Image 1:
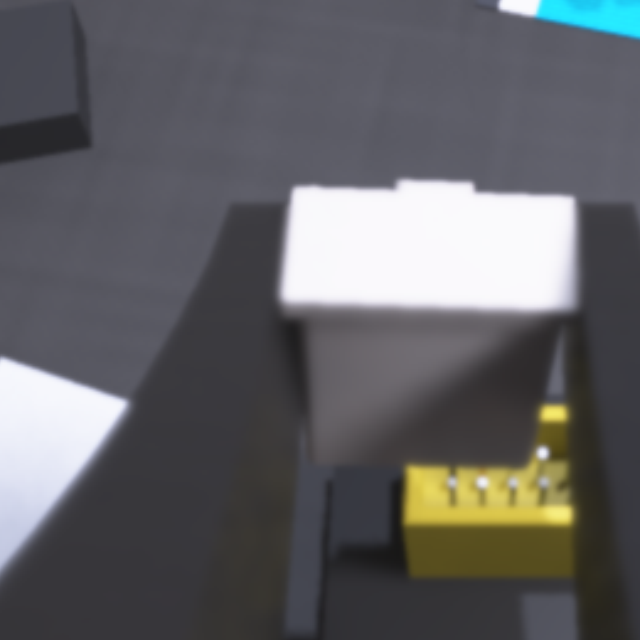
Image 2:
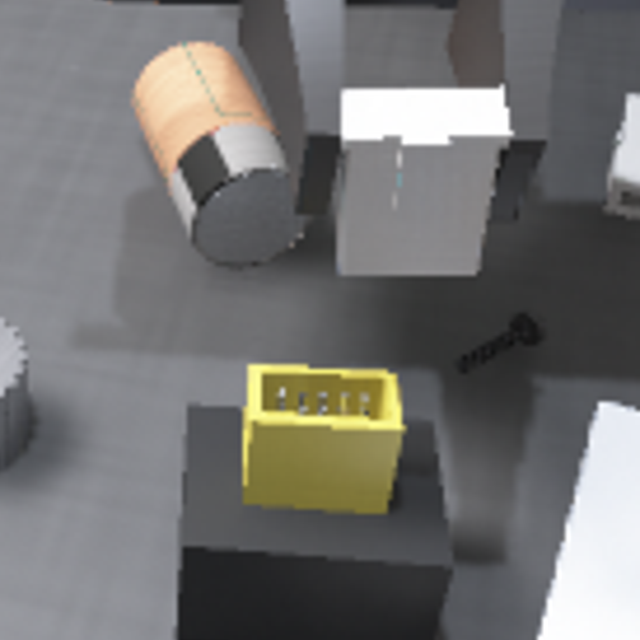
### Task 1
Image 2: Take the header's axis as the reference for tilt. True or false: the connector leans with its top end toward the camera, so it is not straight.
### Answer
True

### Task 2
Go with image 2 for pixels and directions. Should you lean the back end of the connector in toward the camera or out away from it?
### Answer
away

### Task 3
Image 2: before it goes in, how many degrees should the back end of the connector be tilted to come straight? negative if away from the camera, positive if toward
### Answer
-6°

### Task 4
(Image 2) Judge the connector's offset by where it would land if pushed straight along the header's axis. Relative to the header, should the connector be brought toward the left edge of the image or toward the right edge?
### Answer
It should be brought toward the left edge.

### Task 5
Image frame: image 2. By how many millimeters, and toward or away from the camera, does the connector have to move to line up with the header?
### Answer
6.0 mm toward the camera.

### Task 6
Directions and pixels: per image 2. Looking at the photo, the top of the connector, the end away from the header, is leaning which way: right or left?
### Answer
left

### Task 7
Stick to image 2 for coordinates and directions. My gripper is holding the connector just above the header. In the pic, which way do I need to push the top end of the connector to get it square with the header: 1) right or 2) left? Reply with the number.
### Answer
1

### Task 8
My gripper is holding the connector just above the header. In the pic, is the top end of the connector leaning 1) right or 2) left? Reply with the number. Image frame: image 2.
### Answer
2
